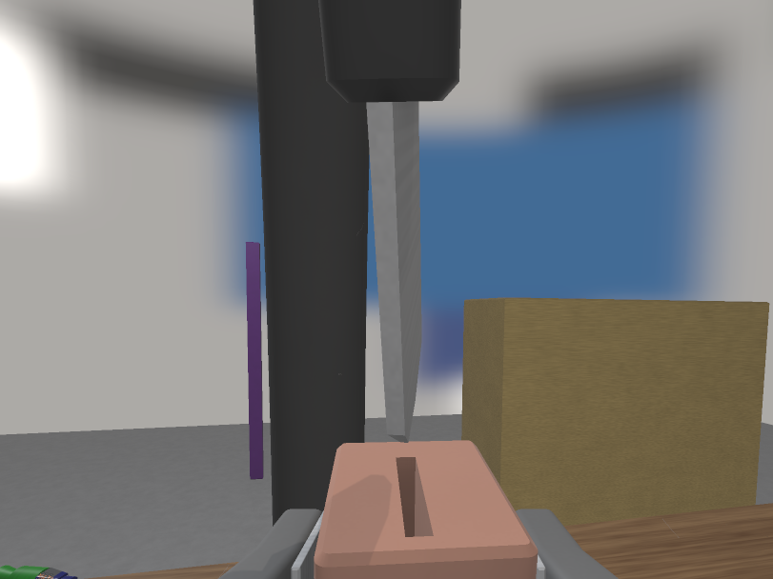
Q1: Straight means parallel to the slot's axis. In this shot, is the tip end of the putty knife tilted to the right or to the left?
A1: It's tilted to the right.
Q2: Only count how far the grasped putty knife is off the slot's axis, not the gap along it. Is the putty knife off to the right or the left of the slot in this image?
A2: The left
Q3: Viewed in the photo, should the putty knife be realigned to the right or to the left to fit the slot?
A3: Right
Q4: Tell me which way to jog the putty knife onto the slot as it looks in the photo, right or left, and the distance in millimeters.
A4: Right, 0.6 millimeters
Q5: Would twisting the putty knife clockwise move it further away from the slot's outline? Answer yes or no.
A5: Yes
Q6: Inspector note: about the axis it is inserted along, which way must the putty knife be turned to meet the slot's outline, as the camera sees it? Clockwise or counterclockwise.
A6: counterclockwise
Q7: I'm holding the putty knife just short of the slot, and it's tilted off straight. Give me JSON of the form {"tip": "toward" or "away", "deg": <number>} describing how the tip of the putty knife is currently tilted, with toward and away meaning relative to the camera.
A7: {"tip": "away", "deg": 20}
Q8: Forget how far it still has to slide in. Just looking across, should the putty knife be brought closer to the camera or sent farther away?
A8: farther away
